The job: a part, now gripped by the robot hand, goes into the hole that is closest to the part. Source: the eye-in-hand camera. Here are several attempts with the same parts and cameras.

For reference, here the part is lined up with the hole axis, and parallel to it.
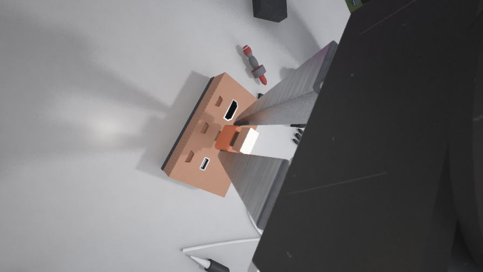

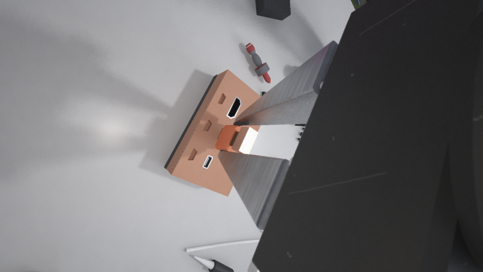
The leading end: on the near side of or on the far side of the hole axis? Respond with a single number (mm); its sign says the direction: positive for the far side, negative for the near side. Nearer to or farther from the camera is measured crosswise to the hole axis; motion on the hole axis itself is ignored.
-0.9
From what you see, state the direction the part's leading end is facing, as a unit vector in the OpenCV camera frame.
[-0.53, -0.06, 0.84]

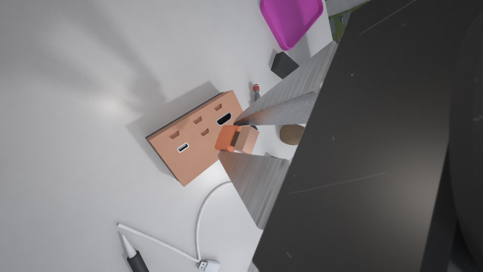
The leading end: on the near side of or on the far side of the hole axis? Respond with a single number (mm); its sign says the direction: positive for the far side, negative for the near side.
-0.9
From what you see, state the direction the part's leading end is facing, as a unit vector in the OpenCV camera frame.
[-0.60, -0.04, 0.80]

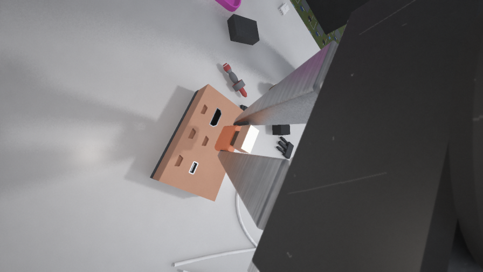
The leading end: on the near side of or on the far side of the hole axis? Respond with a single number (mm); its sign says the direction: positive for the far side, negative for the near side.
4.5
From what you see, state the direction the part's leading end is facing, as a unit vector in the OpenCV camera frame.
[-0.58, 0.00, 0.82]

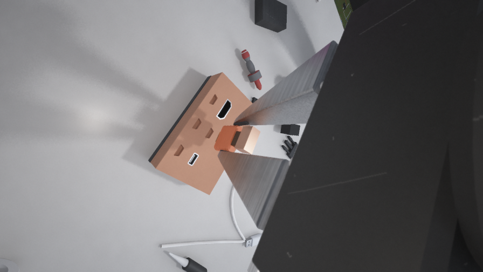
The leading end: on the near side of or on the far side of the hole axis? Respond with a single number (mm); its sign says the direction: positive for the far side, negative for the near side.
5.2
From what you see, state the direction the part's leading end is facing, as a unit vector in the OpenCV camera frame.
[-0.63, -0.03, 0.78]

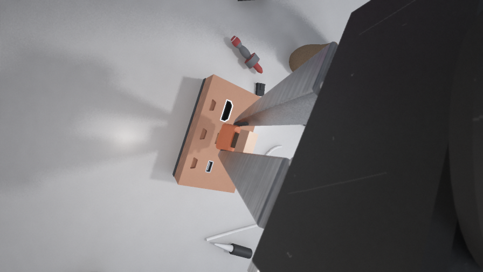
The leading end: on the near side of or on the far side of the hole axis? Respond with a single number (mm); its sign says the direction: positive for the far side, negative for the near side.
-3.6
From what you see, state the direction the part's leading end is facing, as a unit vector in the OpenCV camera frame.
[-0.57, -0.15, 0.81]

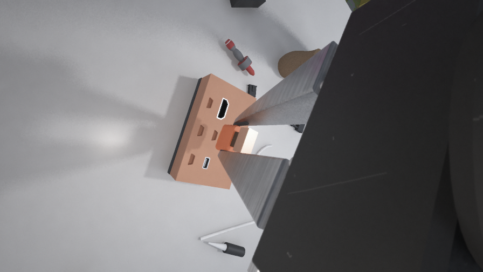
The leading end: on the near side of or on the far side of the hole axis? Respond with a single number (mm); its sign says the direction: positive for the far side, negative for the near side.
-2.3
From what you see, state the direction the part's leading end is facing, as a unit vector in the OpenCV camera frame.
[-0.55, -0.08, 0.83]

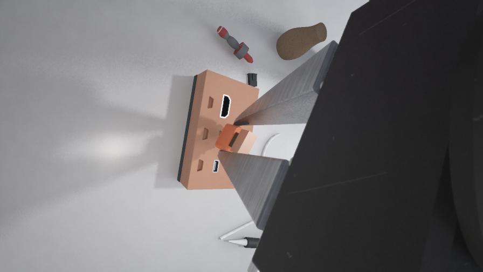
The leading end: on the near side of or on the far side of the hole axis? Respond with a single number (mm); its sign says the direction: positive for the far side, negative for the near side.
-0.6
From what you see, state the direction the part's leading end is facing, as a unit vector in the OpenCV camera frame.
[-0.49, -0.16, 0.85]
